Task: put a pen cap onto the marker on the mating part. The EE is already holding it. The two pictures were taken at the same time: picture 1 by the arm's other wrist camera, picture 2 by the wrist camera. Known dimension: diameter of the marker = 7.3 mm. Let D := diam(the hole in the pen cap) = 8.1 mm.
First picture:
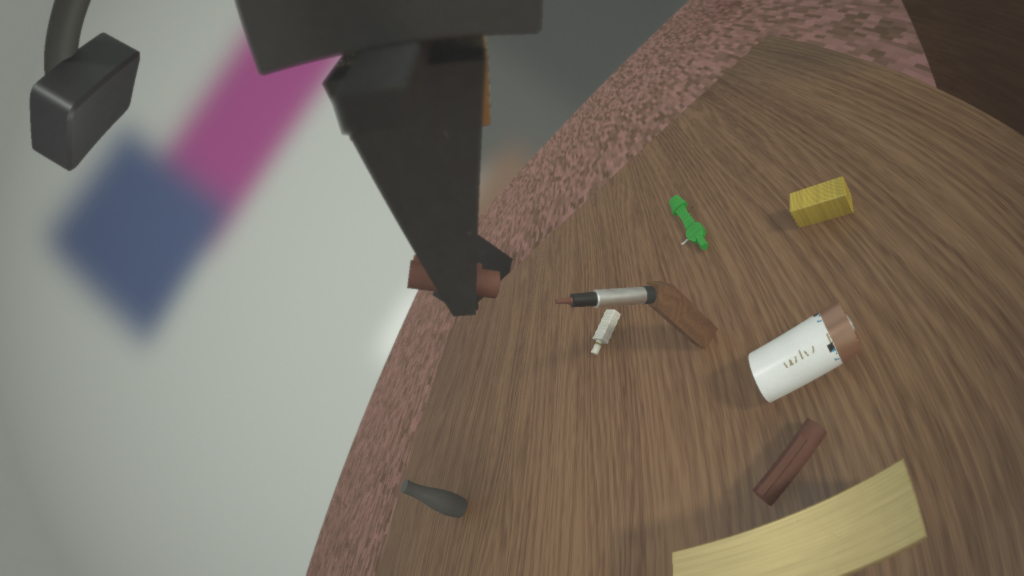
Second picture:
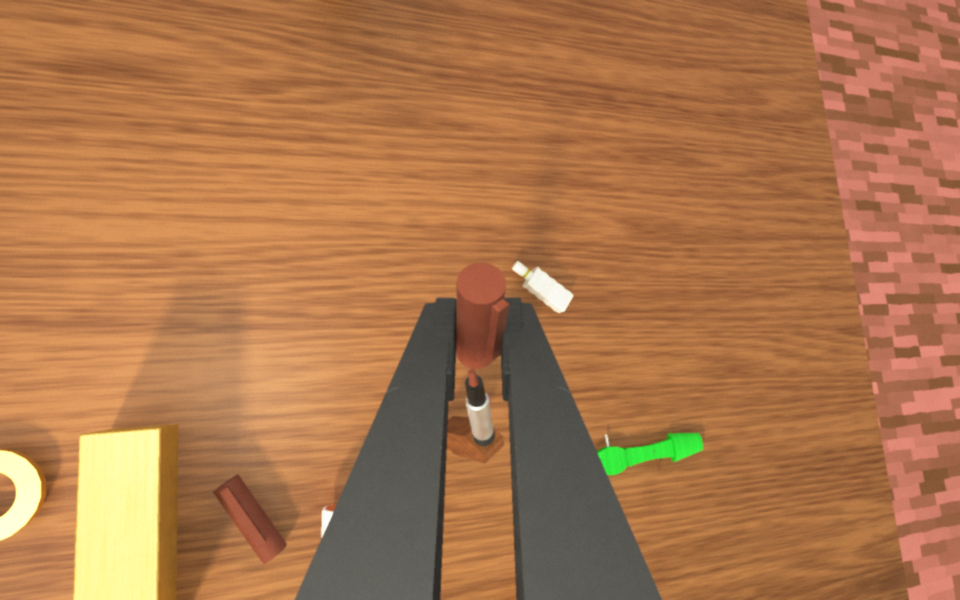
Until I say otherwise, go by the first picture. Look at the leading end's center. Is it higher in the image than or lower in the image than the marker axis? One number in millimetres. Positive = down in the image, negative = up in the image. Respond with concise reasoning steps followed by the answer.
Leading end at (496, 285), marker at (555, 301)
Gap along the axis ≈ 29.1 mm
Pushed straight on, it lands at (559, 281)
Its miss has a component of 19.7 px up in the image
Scale that way ≈ 2.15 px/mm
Offset = 19.7 / 2.15 = 9.2 mm
Answer: -9.2

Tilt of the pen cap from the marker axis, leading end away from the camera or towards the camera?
Away

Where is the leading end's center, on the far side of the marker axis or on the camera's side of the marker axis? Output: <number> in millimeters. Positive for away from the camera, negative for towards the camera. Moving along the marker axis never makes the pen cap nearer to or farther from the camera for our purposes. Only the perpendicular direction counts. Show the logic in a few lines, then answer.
The first picture: leading end at (496, 285), marker at (555, 301)
The second picture: leading end at (475, 351), marker at (471, 371)
Let g be the gap along the axis, d the offset away from the first picture's camera, and s the offset downward in the first picture
s ≈ -9.2 mm
In the first picture it looks 25.0 mm out along the axis: 0.94 g + 0.35 d + 0.01 s = 25.0
In the second picture it looks 2.3 mm across the axis (right is positive): 0.69 d - 0.73 s = 2.3
Solving: g = 29.1 mm, d = -6.4 mm
Answer: -6.4

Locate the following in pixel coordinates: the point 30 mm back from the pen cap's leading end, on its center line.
(428, 276)

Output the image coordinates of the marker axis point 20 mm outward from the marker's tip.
(514, 304)

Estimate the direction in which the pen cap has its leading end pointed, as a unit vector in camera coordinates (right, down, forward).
[0.96, 0.12, 0.27]

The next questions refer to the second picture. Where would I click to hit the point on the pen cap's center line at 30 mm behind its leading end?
(479, 300)

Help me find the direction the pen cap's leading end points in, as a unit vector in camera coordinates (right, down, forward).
[-0.04, 0.52, 0.86]

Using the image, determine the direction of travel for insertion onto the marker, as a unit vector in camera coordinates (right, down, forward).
[0.09, 0.61, 0.78]

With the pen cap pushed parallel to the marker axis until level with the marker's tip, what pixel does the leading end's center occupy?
(483, 396)
